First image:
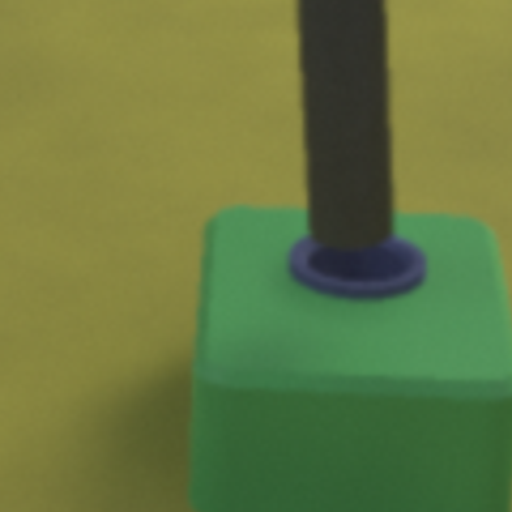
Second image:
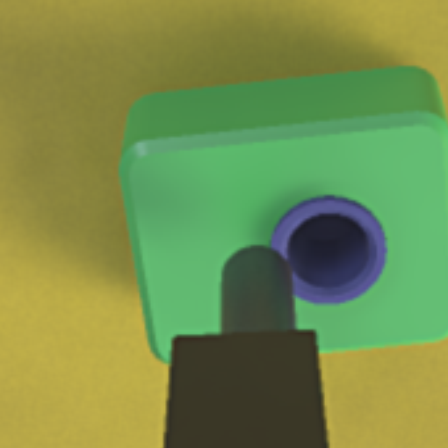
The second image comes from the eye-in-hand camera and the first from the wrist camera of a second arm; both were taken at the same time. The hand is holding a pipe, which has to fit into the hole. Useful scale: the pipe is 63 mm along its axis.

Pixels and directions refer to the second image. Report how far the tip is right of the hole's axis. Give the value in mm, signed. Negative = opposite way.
-10

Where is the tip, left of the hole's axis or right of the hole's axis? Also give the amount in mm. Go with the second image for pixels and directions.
left, 10 mm

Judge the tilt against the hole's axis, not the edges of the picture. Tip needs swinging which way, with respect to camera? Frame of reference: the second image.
Toward the camera.

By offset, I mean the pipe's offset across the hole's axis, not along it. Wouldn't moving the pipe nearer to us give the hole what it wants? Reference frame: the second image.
No

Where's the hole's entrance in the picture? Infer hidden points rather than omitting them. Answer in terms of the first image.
(357,257)

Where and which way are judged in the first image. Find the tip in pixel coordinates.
(351,231)

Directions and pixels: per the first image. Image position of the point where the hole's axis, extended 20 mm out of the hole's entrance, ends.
(368,93)

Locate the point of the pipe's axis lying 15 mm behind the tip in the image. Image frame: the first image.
(345,102)

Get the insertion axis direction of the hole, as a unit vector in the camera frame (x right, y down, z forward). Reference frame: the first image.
[-0.02, 0.92, 0.40]

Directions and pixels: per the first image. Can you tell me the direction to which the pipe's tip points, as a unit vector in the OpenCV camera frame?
[0.08, 0.92, 0.37]

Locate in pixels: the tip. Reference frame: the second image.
(256,278)

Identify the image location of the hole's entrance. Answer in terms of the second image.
(328,253)

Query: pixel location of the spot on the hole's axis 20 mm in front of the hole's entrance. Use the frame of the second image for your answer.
(335,326)

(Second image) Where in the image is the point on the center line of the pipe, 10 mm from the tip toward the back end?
(257,308)

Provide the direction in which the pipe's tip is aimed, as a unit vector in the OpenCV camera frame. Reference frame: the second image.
[-0.02, -0.44, 0.90]

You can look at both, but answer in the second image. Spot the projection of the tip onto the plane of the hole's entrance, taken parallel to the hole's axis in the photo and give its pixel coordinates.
(256,252)

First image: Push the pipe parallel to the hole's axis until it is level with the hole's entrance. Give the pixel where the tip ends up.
(347,294)

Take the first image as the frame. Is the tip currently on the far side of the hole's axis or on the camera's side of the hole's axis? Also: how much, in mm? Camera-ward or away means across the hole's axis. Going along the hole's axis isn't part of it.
camera's side, 10 mm

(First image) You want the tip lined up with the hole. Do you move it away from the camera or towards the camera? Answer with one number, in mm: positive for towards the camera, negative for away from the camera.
-10
